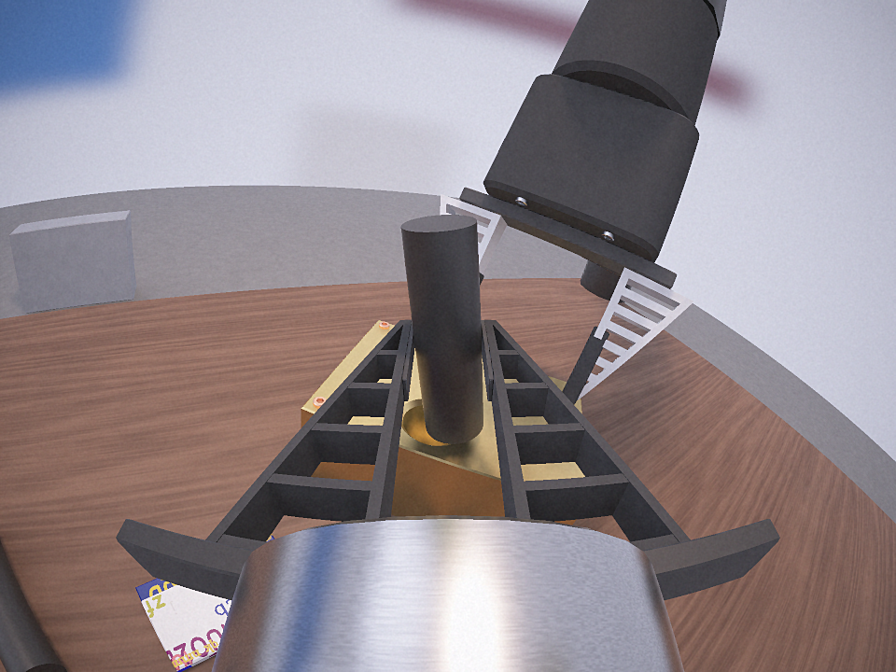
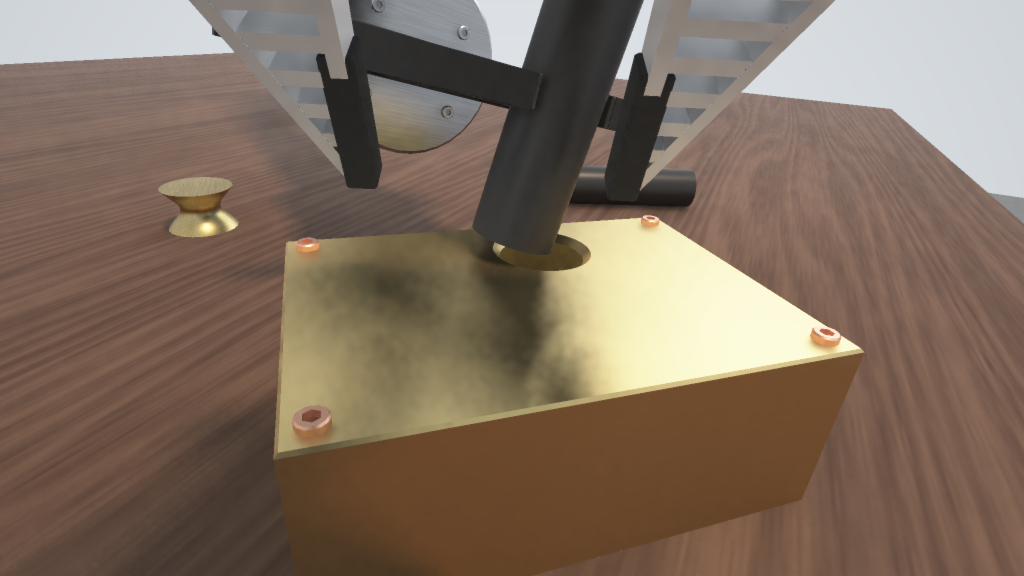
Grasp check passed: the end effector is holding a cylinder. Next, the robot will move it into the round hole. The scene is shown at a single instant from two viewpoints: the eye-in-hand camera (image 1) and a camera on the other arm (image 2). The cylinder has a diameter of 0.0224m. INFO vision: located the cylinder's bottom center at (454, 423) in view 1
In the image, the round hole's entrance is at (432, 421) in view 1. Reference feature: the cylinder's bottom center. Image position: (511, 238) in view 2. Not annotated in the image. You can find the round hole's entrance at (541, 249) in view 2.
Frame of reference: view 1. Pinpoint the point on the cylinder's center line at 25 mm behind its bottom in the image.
(450, 370)

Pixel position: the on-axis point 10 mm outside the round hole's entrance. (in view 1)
(437, 402)

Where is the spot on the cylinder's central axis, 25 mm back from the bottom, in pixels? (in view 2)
(542, 147)

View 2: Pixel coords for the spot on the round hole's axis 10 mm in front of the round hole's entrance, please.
(545, 215)

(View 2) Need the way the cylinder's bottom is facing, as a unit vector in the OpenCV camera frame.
[-0.32, 0.90, 0.31]

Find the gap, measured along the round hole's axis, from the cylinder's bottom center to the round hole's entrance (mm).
3.5

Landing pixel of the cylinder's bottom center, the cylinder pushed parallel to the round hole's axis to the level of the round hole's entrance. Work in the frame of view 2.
(510, 250)

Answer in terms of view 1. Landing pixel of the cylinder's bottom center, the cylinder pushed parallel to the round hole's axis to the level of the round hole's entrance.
(452, 430)

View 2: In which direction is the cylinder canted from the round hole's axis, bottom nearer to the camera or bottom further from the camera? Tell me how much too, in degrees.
9.2° nearer

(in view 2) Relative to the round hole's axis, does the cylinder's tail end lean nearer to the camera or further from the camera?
Further

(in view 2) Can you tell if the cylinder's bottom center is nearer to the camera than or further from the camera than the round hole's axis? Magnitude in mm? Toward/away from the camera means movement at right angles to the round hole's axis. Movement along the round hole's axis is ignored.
2.0 mm nearer

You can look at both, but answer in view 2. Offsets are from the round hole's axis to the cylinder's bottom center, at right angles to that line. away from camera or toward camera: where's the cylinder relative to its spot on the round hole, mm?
toward camera, 2.0 mm

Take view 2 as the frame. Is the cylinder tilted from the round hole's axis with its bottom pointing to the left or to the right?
Left

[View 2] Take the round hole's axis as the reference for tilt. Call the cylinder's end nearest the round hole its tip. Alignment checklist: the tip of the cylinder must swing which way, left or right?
right

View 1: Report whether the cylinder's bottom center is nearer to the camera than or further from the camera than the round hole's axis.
Nearer
